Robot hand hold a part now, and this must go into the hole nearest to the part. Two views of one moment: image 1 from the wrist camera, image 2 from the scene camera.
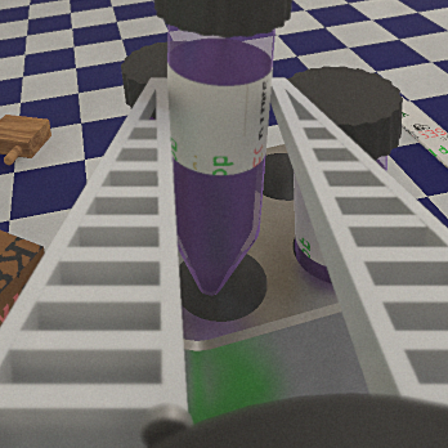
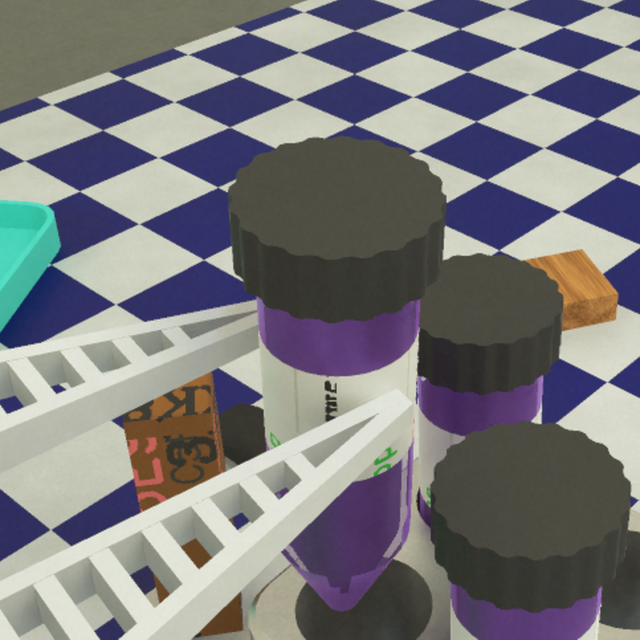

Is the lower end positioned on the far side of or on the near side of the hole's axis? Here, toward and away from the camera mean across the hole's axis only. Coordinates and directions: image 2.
far side
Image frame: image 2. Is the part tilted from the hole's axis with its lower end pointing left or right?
left
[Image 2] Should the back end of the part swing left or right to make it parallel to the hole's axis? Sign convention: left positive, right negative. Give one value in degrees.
2
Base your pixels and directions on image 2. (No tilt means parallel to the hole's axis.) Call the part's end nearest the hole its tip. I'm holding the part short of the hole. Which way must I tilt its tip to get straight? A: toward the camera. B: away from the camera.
A
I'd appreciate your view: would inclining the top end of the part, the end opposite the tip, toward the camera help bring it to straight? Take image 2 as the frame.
No
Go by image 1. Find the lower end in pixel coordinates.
[209, 286]
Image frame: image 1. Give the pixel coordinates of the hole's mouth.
[219, 281]
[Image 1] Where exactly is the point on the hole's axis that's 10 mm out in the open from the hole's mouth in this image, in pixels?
[217, 256]
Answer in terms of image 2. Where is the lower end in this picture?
[342, 598]
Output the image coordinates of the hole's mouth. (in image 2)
[364, 605]
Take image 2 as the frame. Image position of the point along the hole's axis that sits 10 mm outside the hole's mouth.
[362, 573]
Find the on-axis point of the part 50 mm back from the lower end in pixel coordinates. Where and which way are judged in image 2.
[340, 434]
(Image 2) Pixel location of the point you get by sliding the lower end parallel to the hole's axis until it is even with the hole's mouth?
[342, 603]
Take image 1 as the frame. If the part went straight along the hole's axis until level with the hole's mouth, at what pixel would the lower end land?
[210, 290]
